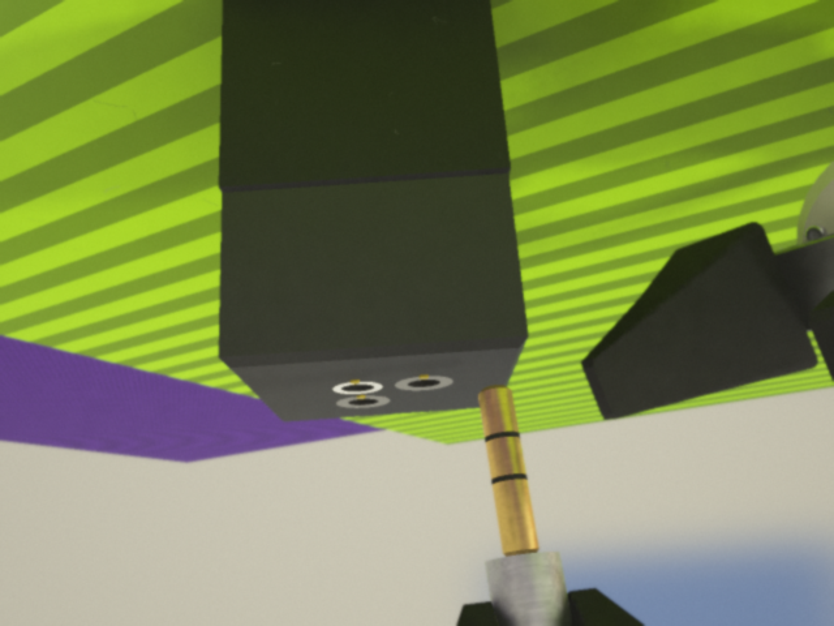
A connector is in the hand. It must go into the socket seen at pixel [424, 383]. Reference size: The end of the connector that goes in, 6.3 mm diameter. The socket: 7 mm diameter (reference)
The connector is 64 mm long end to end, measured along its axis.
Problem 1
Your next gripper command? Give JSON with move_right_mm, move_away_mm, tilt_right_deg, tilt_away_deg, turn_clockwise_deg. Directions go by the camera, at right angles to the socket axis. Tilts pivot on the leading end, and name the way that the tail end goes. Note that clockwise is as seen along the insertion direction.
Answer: {"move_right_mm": -13.6, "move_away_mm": 16.0, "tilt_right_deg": -3, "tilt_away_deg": 4, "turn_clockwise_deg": 0}
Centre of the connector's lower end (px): [494, 388]
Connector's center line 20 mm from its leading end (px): [512, 497]
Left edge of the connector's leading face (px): [482, 389]
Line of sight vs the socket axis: 77°
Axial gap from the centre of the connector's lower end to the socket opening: 6 mm
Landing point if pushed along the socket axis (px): [490, 357]
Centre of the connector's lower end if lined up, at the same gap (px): [426, 411]
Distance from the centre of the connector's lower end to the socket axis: 21 mm
